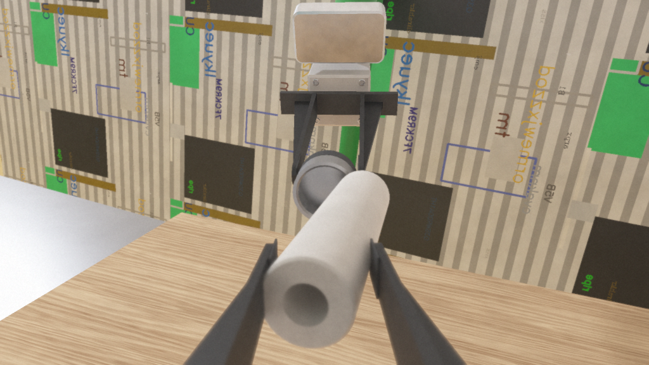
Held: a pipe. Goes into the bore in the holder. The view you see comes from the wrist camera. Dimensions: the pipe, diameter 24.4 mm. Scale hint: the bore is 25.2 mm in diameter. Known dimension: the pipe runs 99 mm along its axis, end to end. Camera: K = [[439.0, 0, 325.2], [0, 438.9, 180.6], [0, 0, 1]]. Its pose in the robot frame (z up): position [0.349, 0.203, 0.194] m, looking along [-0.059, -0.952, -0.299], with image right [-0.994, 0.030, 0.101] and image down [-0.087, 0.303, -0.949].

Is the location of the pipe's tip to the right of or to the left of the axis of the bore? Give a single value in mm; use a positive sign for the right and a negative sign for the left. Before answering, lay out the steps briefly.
Leading end at (362, 196), bore at (324, 193)
Gap along the axis ≈ 4.6 mm
Pushed straight in, it lands at (362, 193)
Its miss has a component of 37.4 px to the right
Scale that way ≈ 2.15 px/mm
Offset = 37.4 / 2.15 = 17.4 mm
Answer: 17.4
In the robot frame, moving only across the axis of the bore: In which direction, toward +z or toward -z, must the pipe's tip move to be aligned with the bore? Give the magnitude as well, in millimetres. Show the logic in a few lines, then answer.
Move to the right ≈ -17.4 mm, along [-0.99, 0.10, 0.01]
Move further from the camera ≈ 1.9 mm, along [-0.01, -0.01, -1.00]
z: -17.4 × 0.01 + 1.9 × -1.0 = -2.1 mm
Answer: -z, 2.1 mm
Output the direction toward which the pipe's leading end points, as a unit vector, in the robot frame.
[-0.25, -0.97, -0.05]
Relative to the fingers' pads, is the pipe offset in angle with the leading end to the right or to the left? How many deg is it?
right, 13 degrees
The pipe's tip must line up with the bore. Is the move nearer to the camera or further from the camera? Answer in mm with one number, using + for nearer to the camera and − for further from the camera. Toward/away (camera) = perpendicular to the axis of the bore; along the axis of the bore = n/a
-1.9
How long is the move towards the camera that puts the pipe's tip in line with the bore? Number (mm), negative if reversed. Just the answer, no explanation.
-1.9
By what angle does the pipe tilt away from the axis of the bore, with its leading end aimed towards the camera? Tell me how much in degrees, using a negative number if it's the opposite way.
-3
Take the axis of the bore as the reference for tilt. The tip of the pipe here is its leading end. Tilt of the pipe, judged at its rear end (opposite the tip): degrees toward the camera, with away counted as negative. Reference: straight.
3°
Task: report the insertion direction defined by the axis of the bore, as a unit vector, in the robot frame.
[-0.10, -0.99, 0.01]
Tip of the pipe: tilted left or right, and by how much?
Right by 9°
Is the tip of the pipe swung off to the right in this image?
Yes.
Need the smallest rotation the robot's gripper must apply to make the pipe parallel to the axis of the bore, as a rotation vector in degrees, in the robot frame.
[-3, 0, 9]
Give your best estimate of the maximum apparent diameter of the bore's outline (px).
54 px
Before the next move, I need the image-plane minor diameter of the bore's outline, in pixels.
50 px
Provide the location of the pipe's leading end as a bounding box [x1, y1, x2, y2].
[336, 170, 389, 222]
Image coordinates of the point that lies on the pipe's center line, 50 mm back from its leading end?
(342, 234)
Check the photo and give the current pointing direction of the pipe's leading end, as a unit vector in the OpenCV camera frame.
[0.22, -0.23, 0.95]
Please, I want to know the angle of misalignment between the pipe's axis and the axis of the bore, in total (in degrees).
9 degrees
